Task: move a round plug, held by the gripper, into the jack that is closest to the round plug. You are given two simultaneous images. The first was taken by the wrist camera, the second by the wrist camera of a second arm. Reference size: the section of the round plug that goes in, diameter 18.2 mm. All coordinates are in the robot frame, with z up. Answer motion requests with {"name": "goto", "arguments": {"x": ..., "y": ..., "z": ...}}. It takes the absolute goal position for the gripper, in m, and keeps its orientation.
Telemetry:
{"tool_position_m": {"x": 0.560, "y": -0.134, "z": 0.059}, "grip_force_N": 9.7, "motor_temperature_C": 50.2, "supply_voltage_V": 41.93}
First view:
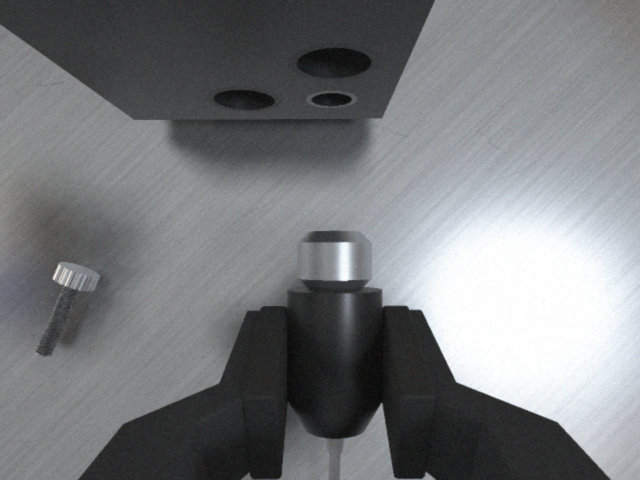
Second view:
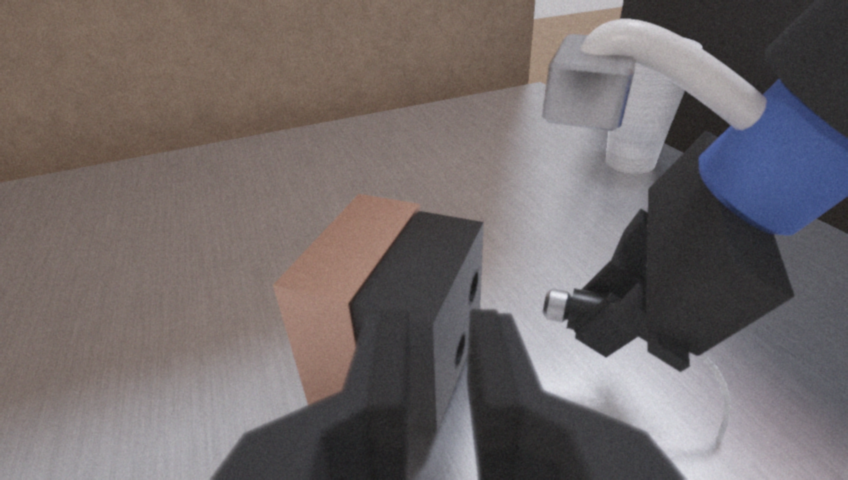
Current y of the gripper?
-0.134 m

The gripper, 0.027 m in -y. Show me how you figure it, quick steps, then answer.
Now at {"x": 0.560, "y": -0.134, "z": 0.059}
Move by {"x": 0.000, "y": -0.027, "z": 0.000}
x: 0.560 + 0.000 = 0.560
y: -0.134 - 0.027 = -0.161
z: 0.059 + 0.000 = 0.059
So: {"name": "goto", "arguments": {"x": 0.560, "y": -0.161, "z": 0.059}}
